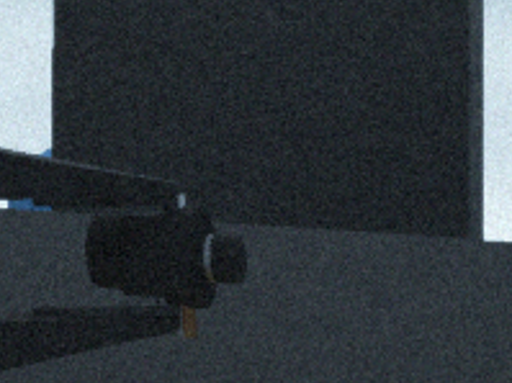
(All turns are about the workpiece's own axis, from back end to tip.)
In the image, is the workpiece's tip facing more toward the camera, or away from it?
Toward
